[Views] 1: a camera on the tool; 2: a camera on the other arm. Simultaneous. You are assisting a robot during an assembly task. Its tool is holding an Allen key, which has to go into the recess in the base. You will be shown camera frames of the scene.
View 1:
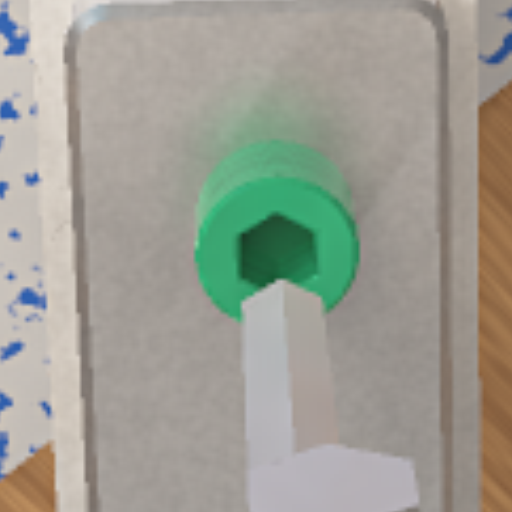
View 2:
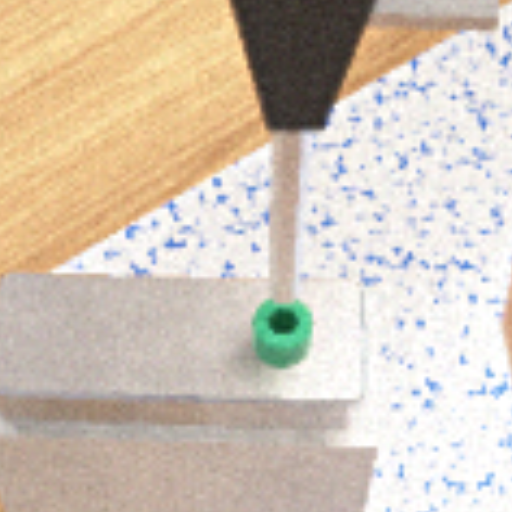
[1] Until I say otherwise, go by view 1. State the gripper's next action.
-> It's lined up and straight, so guide it straight in.
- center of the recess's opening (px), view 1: [278, 256]
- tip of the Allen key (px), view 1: [282, 319]
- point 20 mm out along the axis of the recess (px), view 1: [285, 378]
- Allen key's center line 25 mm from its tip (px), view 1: [296, 502]
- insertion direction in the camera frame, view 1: [-0.13, -0.24, 0.96]
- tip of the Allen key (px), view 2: [284, 291]
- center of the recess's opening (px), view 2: [283, 321]
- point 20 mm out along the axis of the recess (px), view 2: [285, 264]
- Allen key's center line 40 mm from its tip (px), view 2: [290, 159]
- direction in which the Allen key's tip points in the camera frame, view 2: [-0.01, 0.55, 0.84]
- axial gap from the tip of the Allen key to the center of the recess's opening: 10.8 mm
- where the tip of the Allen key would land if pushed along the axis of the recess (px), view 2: [282, 321]
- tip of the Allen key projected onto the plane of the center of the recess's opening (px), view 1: [278, 257]
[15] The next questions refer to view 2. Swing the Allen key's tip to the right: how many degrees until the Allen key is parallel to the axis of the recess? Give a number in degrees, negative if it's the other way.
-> 0
